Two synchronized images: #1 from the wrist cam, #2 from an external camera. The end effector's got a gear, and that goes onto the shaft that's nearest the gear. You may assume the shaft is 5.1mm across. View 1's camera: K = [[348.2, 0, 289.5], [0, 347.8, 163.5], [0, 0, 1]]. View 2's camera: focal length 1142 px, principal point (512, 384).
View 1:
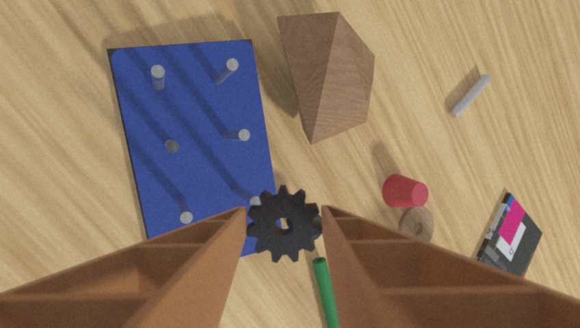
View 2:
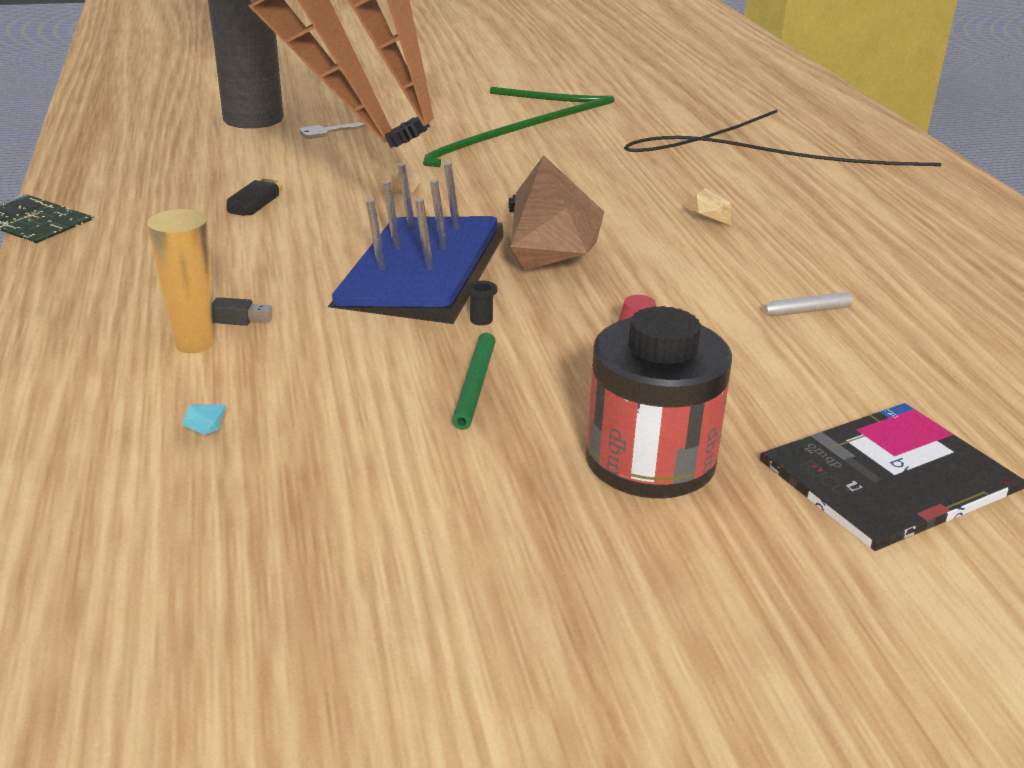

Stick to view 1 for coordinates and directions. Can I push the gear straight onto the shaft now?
Not yet. Swing the gear's back end 21.1° right and 3.3° up in the image, pivoting on its leading end. Then slide it straight on.
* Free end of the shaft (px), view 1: (255, 201)
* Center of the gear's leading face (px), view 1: (284, 220)
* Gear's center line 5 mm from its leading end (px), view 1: (284, 224)
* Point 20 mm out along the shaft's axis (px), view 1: (268, 210)
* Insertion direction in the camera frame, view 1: [-0.35, -0.07, 0.93]
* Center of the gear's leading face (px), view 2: (410, 136)
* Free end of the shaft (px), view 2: (419, 199)
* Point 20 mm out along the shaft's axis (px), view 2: (414, 166)
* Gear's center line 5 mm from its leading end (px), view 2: (406, 128)
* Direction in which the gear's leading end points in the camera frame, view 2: [0.45, 0.81, 0.38]
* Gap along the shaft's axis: 37.8 mm
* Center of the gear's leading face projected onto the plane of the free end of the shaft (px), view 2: (419, 199)
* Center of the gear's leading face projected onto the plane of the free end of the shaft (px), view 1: (256, 201)
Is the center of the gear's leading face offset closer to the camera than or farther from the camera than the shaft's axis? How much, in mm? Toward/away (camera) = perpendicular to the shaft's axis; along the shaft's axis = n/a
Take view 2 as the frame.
Closer, 0.2 mm
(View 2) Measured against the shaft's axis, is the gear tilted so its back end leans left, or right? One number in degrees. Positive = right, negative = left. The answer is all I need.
-20.0
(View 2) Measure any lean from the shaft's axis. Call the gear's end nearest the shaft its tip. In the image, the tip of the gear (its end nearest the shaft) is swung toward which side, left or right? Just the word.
right
